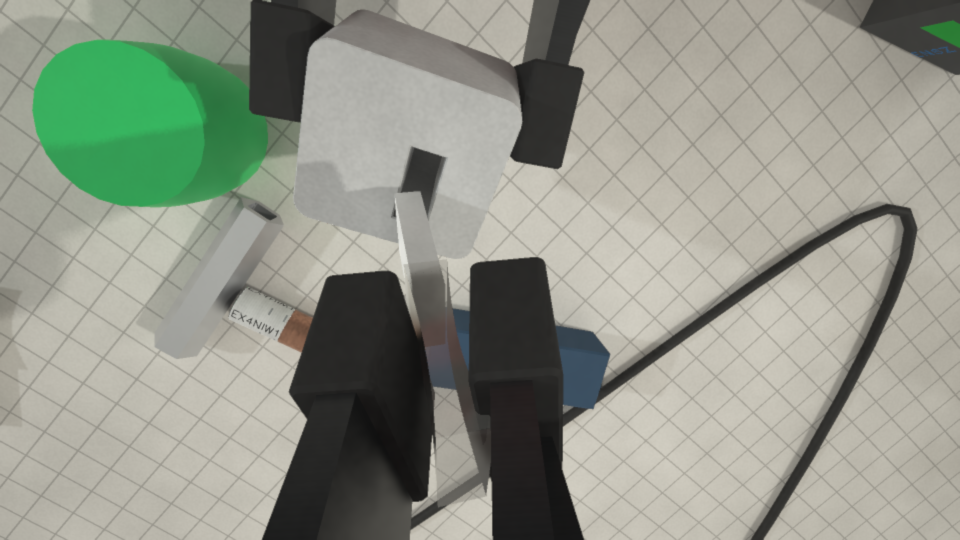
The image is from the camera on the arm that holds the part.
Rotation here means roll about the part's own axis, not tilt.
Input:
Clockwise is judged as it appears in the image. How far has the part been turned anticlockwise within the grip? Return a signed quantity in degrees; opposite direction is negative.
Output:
-10
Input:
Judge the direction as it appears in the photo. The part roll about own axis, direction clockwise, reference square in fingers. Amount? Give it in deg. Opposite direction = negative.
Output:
10
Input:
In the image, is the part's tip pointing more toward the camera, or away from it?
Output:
Away
